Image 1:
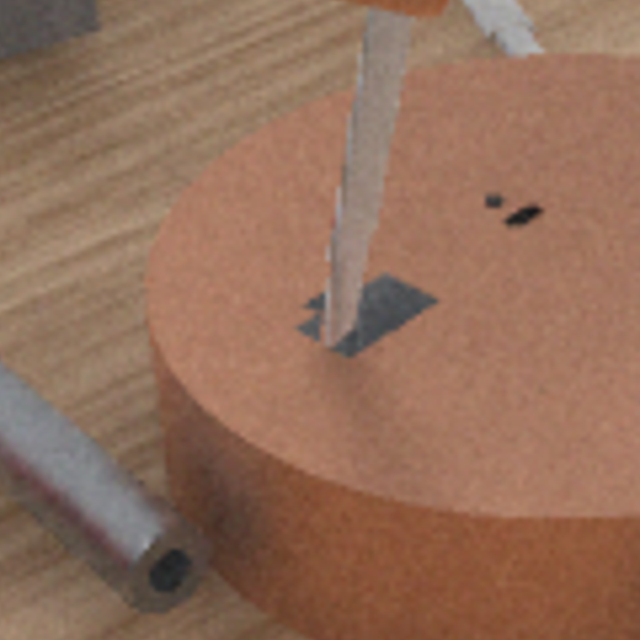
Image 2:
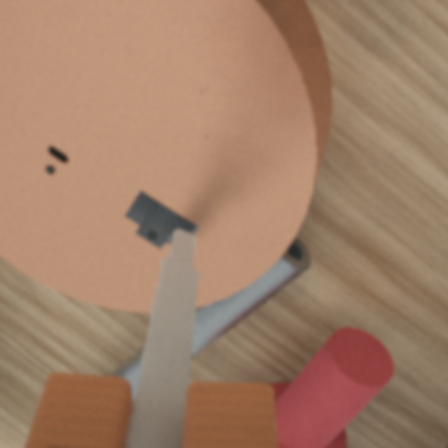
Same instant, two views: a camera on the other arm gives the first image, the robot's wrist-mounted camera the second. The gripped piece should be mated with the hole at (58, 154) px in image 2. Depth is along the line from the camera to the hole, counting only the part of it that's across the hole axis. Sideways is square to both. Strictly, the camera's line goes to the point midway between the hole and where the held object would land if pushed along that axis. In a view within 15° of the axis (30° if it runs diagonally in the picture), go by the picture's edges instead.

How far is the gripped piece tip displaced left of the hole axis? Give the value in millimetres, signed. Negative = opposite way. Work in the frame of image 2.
-26.8
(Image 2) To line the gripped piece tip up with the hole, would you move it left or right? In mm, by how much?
left, 26.8 mm
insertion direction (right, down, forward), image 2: [0.25, -0.36, 0.90]
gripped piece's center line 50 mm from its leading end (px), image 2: (162, 397)
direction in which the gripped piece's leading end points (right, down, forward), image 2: [-0.01, -0.15, 0.99]
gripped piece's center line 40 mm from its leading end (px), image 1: (389, 24)
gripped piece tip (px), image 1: (336, 332)
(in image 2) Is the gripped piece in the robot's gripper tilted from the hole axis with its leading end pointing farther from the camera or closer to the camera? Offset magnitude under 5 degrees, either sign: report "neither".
farther
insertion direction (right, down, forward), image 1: [0.03, 0.79, 0.62]
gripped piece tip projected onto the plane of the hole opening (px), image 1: (337, 340)
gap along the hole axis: 0.9 mm
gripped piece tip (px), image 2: (184, 236)
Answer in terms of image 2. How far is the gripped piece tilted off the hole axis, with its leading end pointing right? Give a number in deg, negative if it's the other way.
-5
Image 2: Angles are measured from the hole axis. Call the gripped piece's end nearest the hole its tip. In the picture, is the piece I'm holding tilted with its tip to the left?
Yes
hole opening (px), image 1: (523, 216)
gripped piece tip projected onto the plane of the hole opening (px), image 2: (186, 233)
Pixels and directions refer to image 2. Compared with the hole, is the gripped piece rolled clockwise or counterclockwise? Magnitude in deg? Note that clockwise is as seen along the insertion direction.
Unclear from this view: somewhere between 16 degrees clockwise and 11 degrees counterclockwise. A closer look or another angle would help.
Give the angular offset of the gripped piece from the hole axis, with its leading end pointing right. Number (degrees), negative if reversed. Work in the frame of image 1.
-9
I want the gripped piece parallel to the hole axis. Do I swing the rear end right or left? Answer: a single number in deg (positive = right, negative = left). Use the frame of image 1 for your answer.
-9
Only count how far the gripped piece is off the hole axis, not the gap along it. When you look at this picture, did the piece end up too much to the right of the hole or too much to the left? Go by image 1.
left
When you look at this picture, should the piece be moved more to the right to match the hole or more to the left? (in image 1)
right
